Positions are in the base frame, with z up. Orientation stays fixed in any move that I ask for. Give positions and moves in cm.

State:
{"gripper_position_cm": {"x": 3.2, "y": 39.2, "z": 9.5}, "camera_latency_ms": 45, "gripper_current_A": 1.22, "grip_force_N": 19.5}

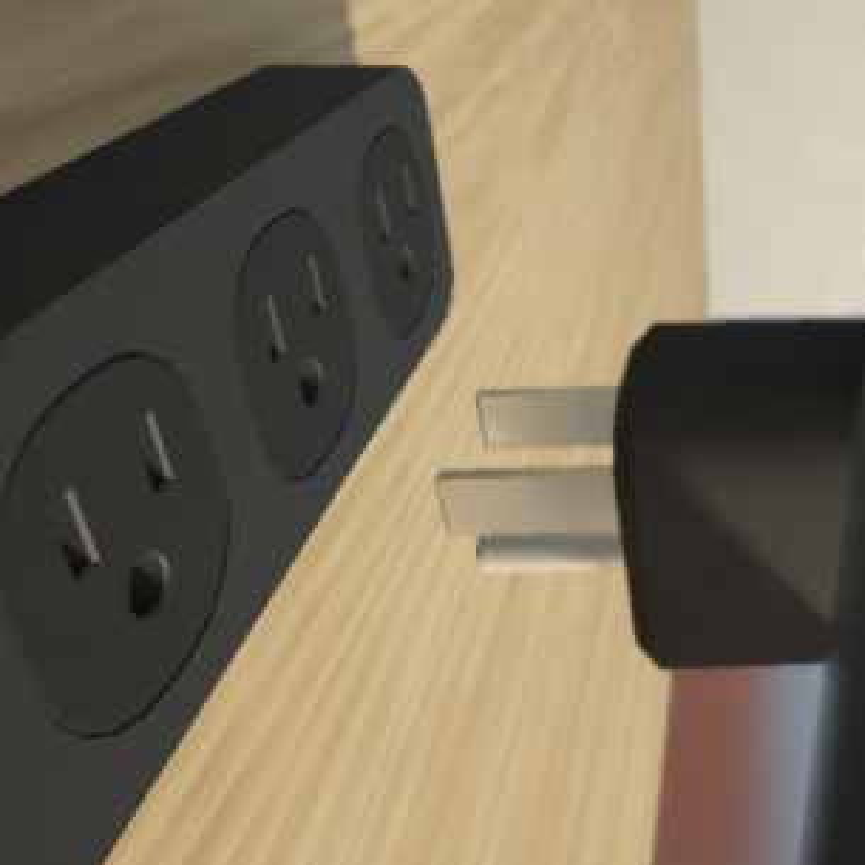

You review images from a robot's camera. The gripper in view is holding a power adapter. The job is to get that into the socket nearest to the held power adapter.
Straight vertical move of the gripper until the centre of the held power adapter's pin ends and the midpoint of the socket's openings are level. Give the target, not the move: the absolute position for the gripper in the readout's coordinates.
{"x": 3.2, "y": 39.2, "z": 6.3}
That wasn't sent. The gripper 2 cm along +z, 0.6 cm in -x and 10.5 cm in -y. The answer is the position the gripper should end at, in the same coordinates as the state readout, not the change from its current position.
{"x": 2.6, "y": 28.7, "z": 11.5}
